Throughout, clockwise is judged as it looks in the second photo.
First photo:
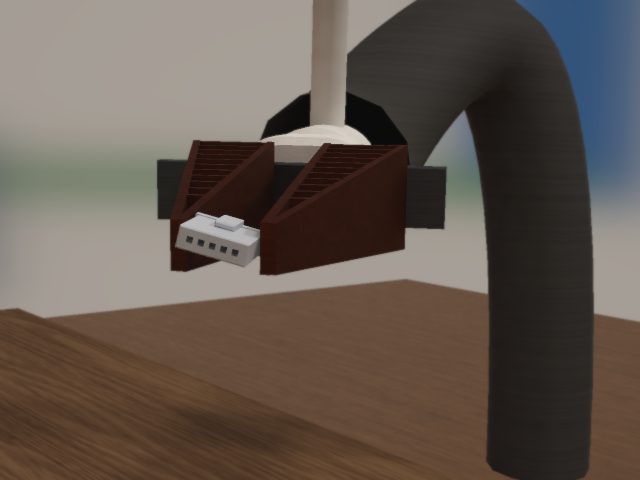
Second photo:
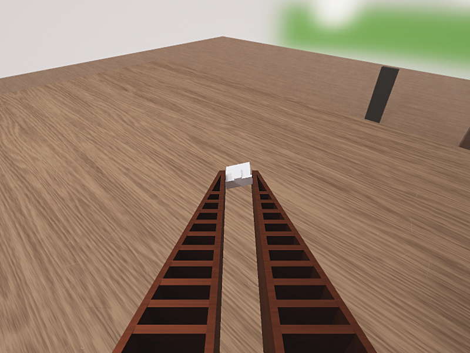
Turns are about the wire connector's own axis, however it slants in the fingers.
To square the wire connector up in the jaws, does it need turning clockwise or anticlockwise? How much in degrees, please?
Clockwise, 14.0°

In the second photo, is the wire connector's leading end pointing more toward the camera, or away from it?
Away
